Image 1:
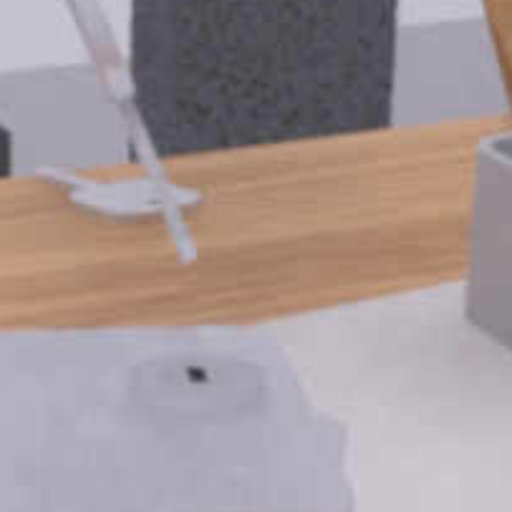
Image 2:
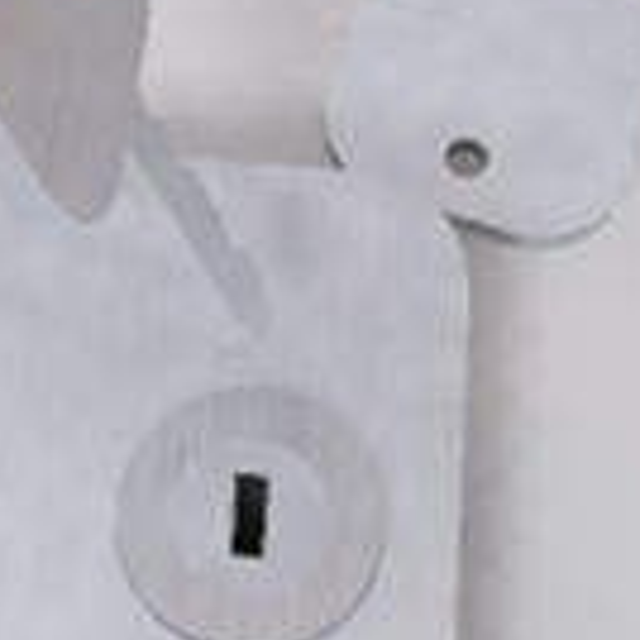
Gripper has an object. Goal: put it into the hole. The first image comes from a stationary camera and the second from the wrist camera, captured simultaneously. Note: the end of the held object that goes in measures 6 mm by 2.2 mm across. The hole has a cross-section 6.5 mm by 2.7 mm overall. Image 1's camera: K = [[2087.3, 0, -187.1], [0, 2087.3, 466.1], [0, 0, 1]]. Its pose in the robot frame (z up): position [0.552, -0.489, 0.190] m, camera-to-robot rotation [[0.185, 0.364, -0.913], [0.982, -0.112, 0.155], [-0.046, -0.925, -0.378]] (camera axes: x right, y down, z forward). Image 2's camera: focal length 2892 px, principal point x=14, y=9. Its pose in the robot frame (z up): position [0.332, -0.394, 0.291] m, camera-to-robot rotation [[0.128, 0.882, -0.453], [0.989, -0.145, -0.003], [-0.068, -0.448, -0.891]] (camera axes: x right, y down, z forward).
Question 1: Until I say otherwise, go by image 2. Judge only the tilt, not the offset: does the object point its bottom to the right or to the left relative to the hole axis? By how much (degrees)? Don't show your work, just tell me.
21° right
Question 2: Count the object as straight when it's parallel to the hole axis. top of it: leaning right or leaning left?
left
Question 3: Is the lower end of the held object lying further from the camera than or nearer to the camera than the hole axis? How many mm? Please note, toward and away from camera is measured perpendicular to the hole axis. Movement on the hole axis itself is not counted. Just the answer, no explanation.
9.0 mm further
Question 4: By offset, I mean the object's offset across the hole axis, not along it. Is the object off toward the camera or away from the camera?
away from the camera
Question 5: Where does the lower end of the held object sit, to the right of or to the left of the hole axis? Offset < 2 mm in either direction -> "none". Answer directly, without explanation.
none
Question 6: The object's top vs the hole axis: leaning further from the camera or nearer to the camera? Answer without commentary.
further
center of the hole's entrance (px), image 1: x=197, y=374
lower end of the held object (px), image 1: x=190, y=259
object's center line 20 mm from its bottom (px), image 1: x=139, y=137
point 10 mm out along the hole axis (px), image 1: x=198, y=311
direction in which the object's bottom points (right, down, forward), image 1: [0.40, 0.91, 0.10]
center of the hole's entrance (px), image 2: x=249, y=515
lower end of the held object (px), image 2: x=255, y=329
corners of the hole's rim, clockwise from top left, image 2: x=234, y=472, x=270, y=475, x=264, y=559, x=228, y=556
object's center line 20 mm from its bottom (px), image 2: x=149, y=161
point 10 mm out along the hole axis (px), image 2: x=250, y=474
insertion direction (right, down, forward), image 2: [0.07, 0.45, 0.89]
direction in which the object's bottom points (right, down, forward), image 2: [0.41, 0.63, 0.66]
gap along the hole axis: 15.3 mm
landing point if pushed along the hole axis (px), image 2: x=254, y=400
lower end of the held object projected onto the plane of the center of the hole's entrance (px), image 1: x=188, y=354
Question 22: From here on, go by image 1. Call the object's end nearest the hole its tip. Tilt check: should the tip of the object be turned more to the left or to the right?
left
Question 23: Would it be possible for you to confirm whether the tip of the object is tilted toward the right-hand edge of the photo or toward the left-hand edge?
It is tilted toward the right-hand edge.
